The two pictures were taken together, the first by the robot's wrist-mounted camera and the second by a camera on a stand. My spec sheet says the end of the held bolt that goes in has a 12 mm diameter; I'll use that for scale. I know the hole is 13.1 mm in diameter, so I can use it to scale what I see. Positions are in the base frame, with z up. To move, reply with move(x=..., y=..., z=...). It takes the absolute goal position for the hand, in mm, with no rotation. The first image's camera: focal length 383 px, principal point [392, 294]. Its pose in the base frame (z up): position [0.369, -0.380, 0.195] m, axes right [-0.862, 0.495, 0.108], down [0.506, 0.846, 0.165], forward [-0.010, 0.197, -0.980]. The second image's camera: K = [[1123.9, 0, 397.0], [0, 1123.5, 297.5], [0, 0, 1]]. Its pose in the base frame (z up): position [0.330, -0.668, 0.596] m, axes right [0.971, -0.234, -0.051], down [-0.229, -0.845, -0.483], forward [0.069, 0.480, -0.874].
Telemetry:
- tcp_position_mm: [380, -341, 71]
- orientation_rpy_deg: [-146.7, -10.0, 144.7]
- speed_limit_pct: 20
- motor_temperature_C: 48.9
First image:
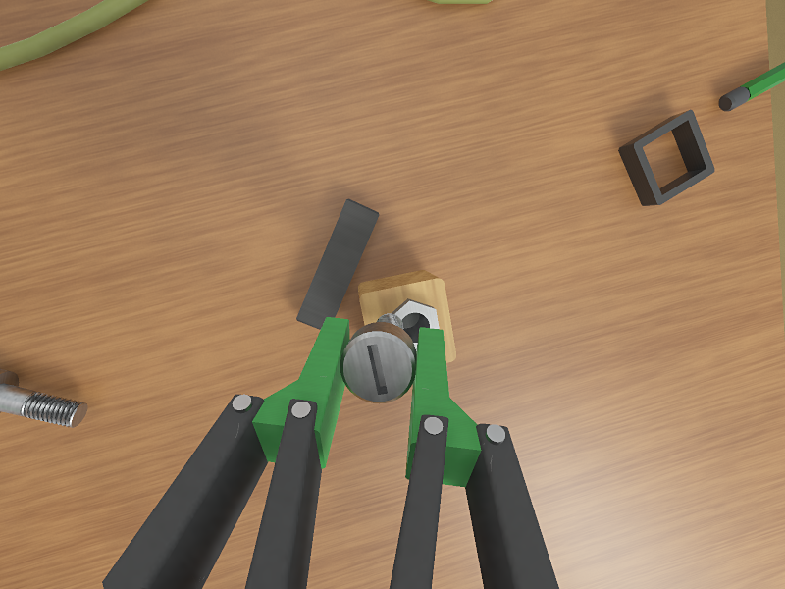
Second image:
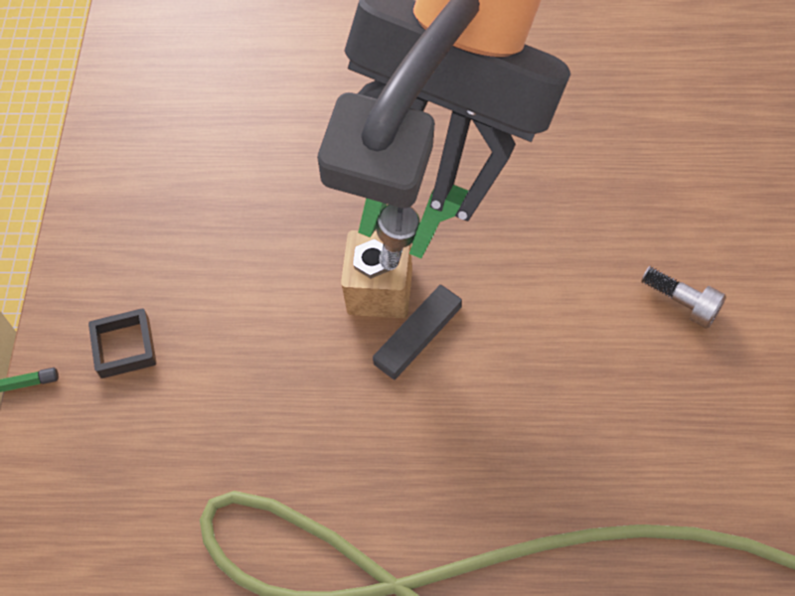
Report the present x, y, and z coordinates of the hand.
[380, -341, 71]

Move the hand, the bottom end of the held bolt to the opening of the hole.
move(x=371, y=-335, z=70)

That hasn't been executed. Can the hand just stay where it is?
move(x=380, y=-341, z=71)
